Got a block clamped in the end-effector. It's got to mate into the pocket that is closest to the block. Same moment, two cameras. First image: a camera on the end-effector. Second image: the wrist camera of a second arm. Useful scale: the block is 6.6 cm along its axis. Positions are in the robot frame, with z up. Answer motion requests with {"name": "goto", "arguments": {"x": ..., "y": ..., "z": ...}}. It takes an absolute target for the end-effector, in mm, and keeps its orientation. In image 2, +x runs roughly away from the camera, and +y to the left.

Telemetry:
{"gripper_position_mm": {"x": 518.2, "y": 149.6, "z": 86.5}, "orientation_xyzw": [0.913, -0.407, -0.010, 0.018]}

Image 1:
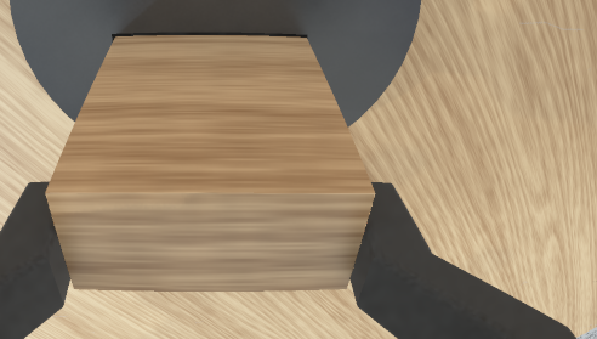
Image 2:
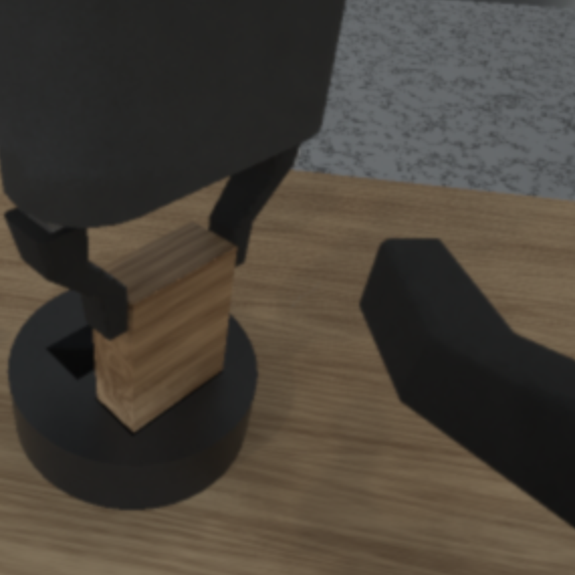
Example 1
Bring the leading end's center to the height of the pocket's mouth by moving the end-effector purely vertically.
{"name": "goto", "arguments": {"x": 518.2, "y": 149.6, "z": 85.8}}

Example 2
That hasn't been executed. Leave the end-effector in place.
{"name": "goto", "arguments": {"x": 518.2, "y": 149.6, "z": 86.5}}
